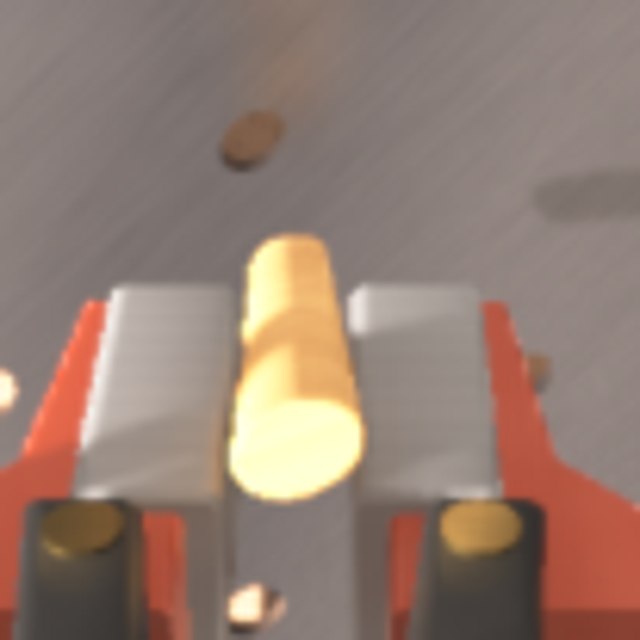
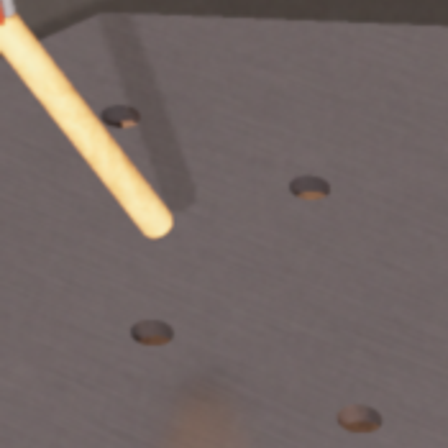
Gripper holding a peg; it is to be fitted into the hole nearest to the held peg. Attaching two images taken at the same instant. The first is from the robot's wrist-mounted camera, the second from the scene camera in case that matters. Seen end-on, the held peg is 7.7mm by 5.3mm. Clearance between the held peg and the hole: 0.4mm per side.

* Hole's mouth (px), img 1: (252, 141)
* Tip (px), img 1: (289, 262)
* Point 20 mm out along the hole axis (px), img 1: (244, 214)
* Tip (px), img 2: (157, 223)
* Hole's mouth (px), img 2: (152, 332)
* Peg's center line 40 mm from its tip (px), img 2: (24, 52)
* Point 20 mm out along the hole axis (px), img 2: (124, 244)
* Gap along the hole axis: 19 mm
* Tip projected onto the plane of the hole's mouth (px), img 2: (183, 309)
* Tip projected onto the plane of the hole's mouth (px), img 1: (293, 188)

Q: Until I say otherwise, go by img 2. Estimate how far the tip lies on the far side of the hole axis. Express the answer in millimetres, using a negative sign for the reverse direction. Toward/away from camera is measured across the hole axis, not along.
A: 4

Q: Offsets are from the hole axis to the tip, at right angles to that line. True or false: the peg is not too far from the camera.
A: False

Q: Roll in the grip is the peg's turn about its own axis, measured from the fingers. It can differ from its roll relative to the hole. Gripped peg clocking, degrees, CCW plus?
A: +20°

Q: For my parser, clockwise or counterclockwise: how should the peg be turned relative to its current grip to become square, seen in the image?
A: clockwise

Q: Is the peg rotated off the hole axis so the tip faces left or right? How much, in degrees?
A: Right, 18°

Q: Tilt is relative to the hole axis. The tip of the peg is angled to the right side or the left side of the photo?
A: It is angled to the right side.

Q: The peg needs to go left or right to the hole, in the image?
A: Left

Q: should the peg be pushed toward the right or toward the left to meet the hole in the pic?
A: toward the left

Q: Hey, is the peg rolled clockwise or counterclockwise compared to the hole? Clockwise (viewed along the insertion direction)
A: Clockwise

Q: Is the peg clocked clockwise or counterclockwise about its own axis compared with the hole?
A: Clockwise

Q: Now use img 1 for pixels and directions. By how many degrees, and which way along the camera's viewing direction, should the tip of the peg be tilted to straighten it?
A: 18° toward the camera
